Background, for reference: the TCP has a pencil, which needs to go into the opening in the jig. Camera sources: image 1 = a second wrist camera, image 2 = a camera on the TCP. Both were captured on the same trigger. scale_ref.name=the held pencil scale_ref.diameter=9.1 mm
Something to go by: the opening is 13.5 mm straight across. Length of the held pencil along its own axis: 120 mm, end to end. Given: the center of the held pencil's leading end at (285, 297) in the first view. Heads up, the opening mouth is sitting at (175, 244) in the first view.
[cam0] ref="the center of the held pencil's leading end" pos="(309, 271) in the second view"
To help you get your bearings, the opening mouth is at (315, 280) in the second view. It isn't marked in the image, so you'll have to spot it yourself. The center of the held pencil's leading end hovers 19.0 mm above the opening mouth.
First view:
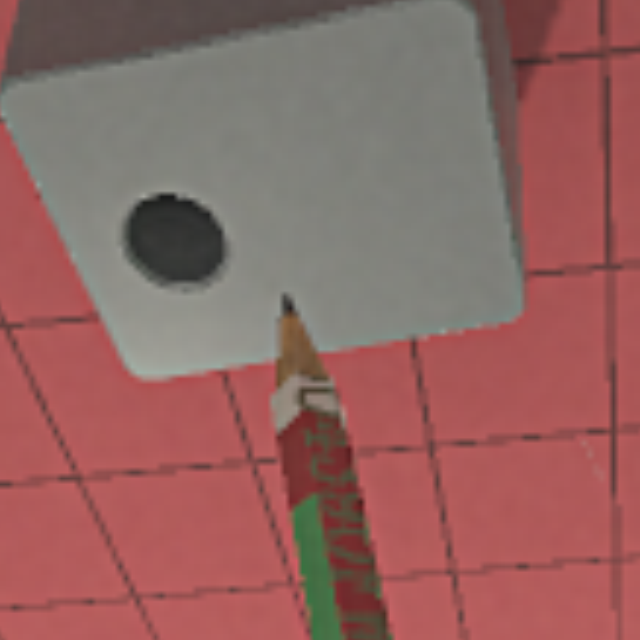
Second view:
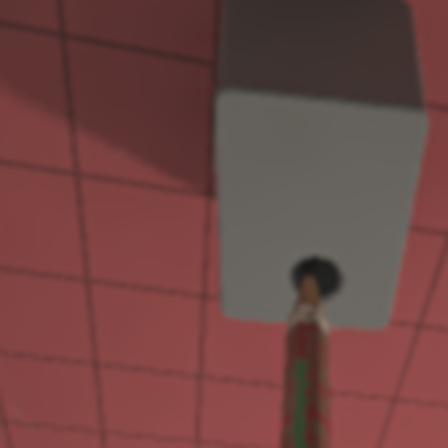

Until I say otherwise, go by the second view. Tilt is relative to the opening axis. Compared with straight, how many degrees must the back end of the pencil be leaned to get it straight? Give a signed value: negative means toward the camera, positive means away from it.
+11°
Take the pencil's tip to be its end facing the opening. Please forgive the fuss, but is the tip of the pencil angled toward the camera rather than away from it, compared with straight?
No
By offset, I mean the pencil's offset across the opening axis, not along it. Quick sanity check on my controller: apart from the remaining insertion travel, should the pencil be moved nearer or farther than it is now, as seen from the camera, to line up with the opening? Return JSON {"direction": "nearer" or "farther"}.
{"direction": "farther"}
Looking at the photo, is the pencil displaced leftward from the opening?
Yes
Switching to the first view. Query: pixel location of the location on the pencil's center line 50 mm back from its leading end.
(340, 574)
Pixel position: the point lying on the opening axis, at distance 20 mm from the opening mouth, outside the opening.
(162, 344)
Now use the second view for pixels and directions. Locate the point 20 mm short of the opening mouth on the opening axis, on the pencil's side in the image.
(316, 334)
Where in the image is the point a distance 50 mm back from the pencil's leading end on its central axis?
(306, 403)
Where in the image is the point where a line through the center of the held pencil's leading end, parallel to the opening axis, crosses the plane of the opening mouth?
(308, 219)
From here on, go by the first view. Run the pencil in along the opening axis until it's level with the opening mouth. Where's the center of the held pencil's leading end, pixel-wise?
(293, 202)
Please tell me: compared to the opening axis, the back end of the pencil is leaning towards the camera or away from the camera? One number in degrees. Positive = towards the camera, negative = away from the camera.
6
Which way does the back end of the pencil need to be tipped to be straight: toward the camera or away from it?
The back end needs to be tipped away from the camera.
